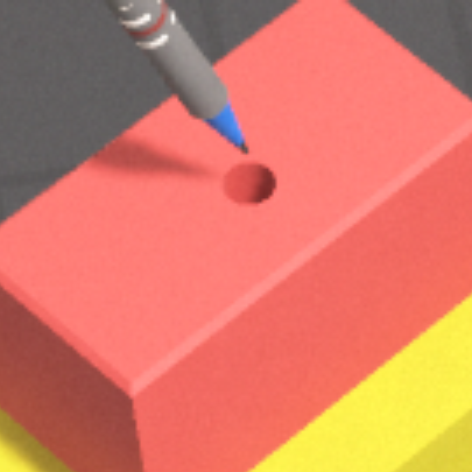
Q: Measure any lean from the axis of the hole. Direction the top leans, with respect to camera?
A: Toward the camera.
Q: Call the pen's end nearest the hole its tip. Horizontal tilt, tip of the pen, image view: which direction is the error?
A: Right
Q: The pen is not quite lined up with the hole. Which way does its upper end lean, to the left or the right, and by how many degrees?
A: To the left, 17°
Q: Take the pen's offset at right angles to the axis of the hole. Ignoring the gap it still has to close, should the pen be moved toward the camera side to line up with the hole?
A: No
